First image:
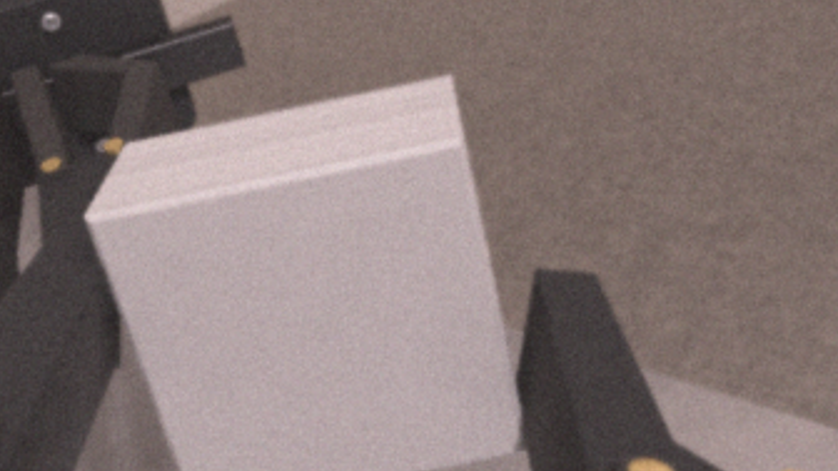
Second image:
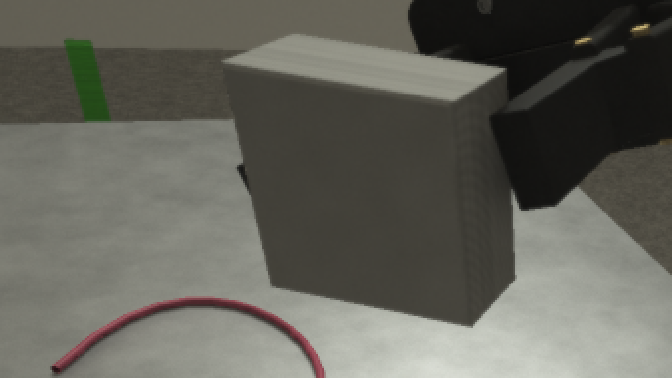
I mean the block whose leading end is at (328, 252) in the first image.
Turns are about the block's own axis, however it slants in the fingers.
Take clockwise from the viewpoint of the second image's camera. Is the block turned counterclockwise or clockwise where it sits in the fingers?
clockwise

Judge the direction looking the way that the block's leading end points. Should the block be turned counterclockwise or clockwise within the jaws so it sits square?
clockwise

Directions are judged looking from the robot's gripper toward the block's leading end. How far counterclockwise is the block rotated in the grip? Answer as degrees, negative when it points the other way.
19

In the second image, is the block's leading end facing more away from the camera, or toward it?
toward

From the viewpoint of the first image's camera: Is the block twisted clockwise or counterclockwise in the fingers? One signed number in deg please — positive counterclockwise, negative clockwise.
19
